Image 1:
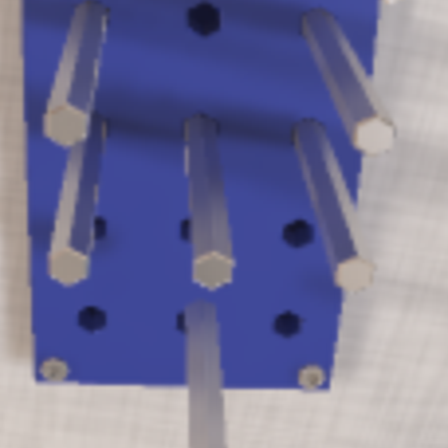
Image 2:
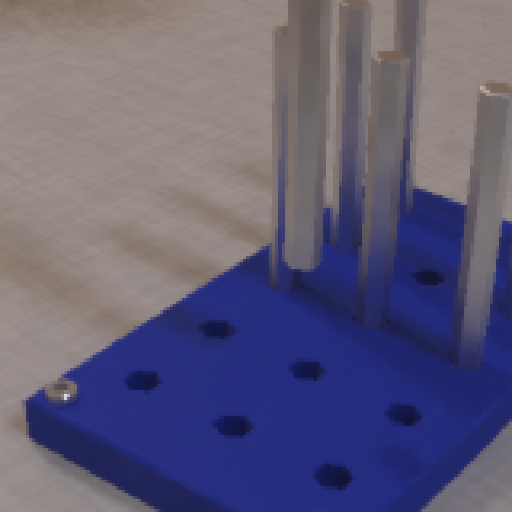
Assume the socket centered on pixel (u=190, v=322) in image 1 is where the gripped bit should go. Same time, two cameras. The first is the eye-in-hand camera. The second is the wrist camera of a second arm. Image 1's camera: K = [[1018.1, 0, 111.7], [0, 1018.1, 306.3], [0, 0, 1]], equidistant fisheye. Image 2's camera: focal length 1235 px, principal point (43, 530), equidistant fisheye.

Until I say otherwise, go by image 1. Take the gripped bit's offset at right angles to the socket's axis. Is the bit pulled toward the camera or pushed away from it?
pulled
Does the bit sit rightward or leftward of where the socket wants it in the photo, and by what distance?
Rightward, 2.5 mm
